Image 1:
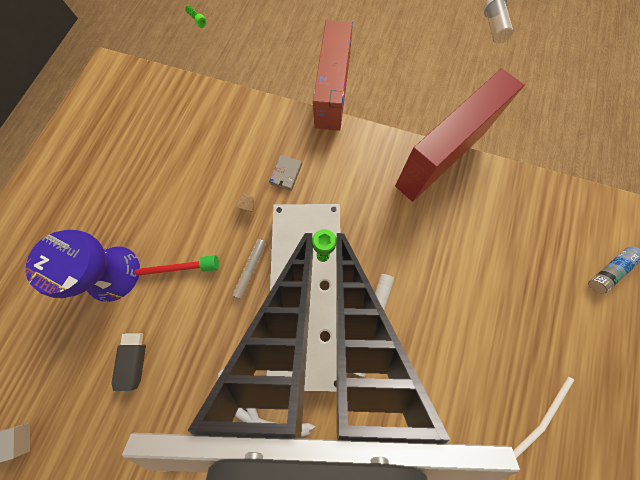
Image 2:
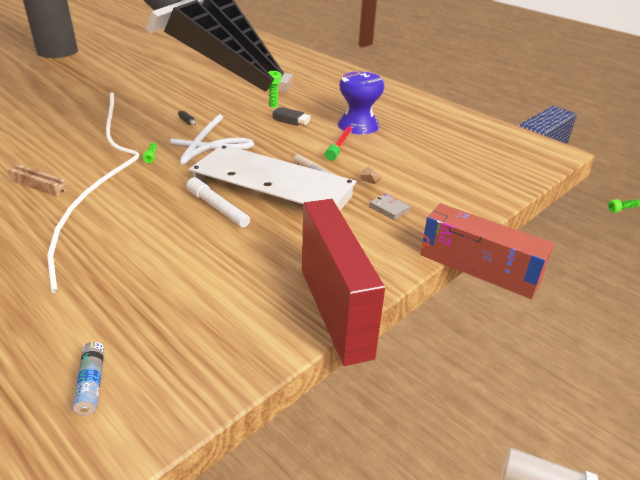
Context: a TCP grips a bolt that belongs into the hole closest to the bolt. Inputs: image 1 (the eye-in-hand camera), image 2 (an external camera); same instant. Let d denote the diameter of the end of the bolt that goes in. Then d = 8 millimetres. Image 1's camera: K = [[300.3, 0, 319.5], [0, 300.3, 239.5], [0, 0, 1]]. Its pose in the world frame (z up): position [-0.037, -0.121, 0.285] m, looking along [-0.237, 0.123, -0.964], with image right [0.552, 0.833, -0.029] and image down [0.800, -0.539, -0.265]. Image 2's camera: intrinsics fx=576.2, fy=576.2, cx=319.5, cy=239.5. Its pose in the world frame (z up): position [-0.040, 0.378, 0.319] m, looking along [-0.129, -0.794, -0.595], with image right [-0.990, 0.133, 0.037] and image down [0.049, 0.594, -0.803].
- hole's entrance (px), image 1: [324, 285]
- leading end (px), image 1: [323, 255]
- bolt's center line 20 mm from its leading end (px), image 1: [324, 245]
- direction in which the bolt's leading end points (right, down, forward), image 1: [-0.01, 0.32, 0.95]
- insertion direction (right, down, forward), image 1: [0.03, 0.27, 0.96]
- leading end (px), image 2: [273, 105]
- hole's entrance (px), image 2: [267, 183]
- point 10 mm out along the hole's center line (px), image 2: [267, 174]
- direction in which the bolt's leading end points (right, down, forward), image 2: [-0.07, 0.76, 0.64]
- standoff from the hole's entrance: 81.9 mm
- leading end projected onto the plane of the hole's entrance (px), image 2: [274, 185]
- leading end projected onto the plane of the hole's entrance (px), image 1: [324, 276]

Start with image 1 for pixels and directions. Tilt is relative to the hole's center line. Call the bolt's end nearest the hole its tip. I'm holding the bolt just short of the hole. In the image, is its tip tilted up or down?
Down

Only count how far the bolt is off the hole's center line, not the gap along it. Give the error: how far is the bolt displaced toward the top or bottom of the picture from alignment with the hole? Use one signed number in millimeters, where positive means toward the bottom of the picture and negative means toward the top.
-7.8 mm

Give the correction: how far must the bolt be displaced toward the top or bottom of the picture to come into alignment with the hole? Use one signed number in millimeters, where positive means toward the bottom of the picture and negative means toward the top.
+7.8 mm

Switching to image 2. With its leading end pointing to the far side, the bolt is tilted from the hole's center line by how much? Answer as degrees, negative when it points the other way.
3.7

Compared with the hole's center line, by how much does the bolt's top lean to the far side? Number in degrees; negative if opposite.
-3.7
